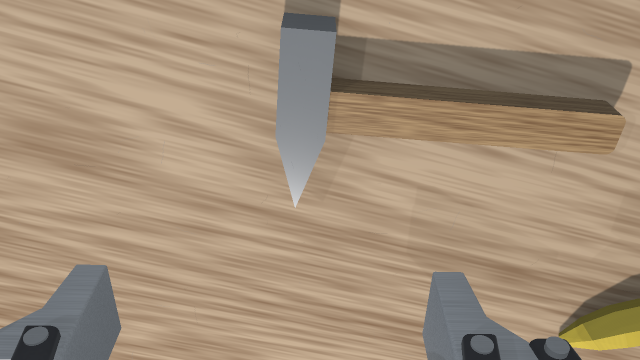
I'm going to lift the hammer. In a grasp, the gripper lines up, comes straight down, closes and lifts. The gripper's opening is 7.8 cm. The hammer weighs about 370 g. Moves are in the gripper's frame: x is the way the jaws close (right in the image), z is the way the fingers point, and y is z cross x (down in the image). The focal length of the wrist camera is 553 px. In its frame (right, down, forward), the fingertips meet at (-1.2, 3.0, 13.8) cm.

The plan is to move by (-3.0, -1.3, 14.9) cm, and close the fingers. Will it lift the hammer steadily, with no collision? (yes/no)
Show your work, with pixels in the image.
Open fingertips: (146, 49) and (313, 53)
Their height above the table: 1.3 cm
Way in: a finger hits the hammer at (314, 37).
Answer: no
